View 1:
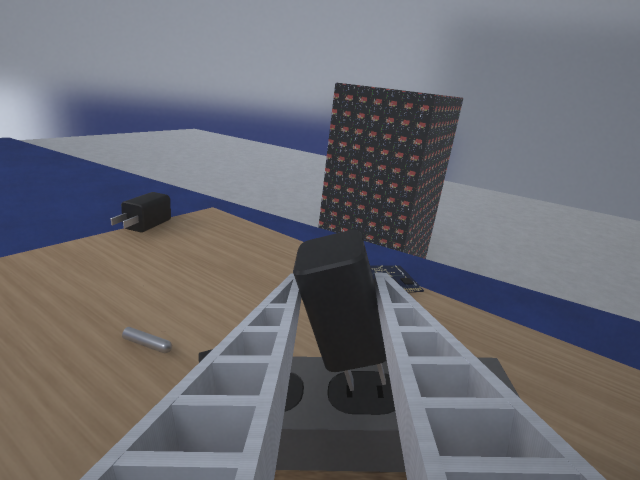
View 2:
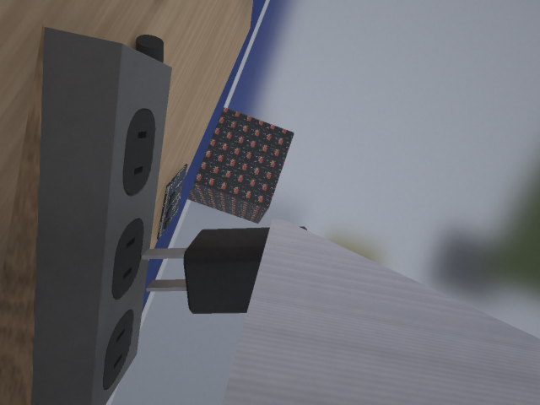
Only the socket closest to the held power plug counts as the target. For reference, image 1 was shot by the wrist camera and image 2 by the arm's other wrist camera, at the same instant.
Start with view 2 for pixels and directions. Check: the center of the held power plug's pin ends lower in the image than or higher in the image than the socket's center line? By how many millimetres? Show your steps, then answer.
Leading end at [146, 270], socket at [129, 258]
Gap along the axis ≈ 8.9 mm
Pushed straight in, it lands at [123, 265]
Its miss has a component of 8.2 px down in the image
Scale that way ≈ 2.76 px/mm
Offset = 8.2 / 2.76 = 3.0 mm
Final answer: lower, 3.0 mm

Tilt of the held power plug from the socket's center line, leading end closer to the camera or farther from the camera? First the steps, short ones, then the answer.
If it were straight, the held power plug would be seen about 74° from end-on
It's seen about 67° from end-on
Its back end leans 74 - 67 = 7° closer to the camera, so its leading end points farther from the camera
Final answer: farther

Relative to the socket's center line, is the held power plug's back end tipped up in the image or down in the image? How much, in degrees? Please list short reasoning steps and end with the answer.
Leading end at [146, 270]
30 mm back along its center line: [227, 268]
If it were straight, that would be at [226, 286]
The difference has a component of 17.7 px up in the image
At about 2.8 px/mm, that's 17.7 / 2.8 = 6.3 mm
Its back end leans asin(6.3 / 30) = 12° that way, so its leading end points down in the image
Final answer: up, 12°

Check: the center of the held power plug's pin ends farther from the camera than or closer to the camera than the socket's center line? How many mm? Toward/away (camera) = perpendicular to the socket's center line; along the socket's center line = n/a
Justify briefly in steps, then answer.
View 2: leading end at [146, 270], socket at [129, 258]
View 1: leading end at [367, 382], socket at [364, 391]
Let g be the gap along the axis, d the offset away from view 2's camera, and s the offset downward in view 2
s ≈ 3.0 mm
In view 2 it looks 7.1 mm out along the axis: 0.94 g + 0.33 d = 7.1
In view 1 it looks 1.1 mm across the axis (right is positive): 0.41 d + 0.91 s = 1.1
Solving: g = 8.9 mm, d = -4.0 mm
Final answer: closer, 4.0 mm
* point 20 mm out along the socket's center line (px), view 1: [365, 351]
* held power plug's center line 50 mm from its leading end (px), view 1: [335, 273]
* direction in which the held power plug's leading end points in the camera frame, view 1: [0.27, 0.89, 0.36]
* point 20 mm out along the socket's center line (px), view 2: [180, 268]
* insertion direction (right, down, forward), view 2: [-0.98, -0.20, -0.01]
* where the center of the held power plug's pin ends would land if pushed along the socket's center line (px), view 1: [367, 400]

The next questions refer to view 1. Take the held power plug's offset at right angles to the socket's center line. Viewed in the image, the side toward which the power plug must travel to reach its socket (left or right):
Left

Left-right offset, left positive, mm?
-1.1 mm

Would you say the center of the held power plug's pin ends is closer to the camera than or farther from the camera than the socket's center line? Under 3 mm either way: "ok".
closer
